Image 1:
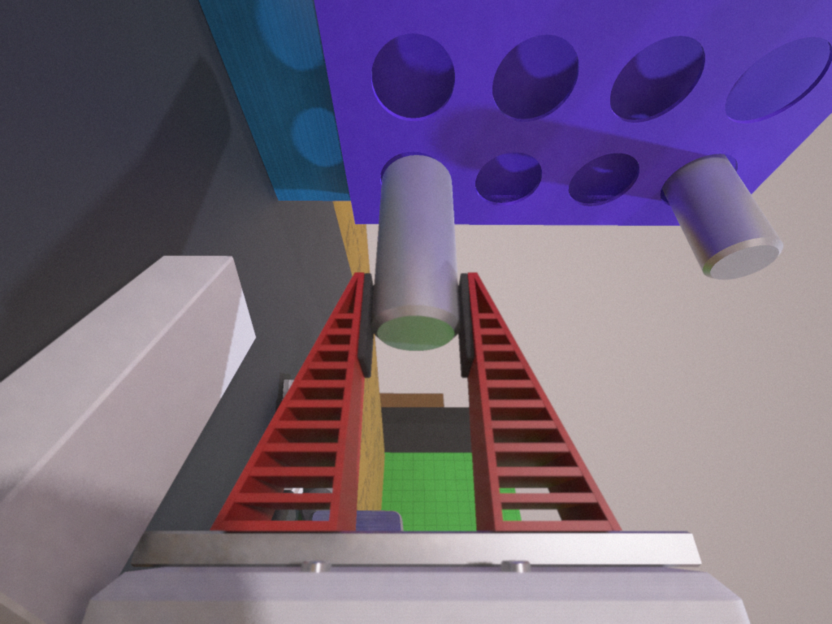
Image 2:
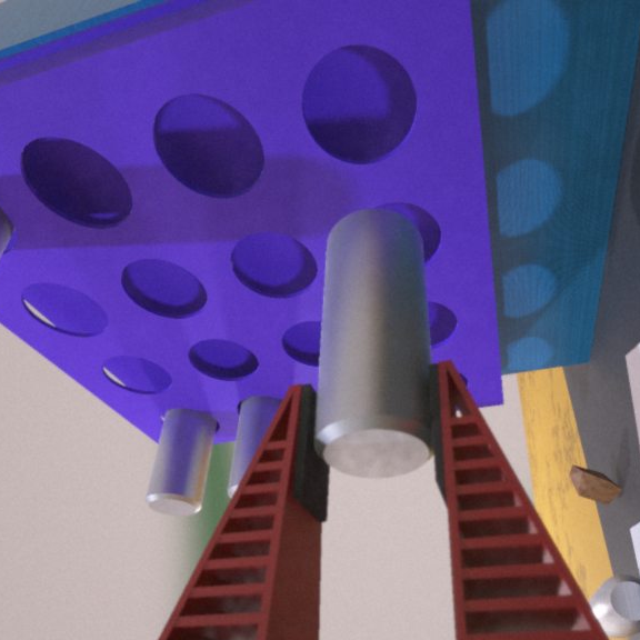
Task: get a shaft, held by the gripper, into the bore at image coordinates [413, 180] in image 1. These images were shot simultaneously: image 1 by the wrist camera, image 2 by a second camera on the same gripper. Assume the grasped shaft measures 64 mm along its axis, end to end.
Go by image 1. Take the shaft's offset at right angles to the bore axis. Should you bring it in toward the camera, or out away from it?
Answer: Out away from it

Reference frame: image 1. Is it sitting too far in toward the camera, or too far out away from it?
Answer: Too far in toward the camera
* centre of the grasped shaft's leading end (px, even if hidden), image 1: [416, 181]
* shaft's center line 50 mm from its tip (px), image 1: [416, 294]
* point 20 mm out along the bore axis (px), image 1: [412, 212]
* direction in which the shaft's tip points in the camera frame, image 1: [0.01, -0.86, 0.51]
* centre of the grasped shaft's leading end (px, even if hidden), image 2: [374, 245]
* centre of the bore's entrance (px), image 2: [359, 110]
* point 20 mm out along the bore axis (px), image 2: [358, 156]
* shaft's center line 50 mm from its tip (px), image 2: [375, 399]
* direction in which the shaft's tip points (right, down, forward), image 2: [-0.01, -0.86, 0.51]
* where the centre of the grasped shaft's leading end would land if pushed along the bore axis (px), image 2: [375, 184]
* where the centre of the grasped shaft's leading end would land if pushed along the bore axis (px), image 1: [416, 137]

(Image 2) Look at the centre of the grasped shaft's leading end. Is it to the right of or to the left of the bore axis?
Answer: right

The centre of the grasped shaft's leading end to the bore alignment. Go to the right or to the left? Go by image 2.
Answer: left
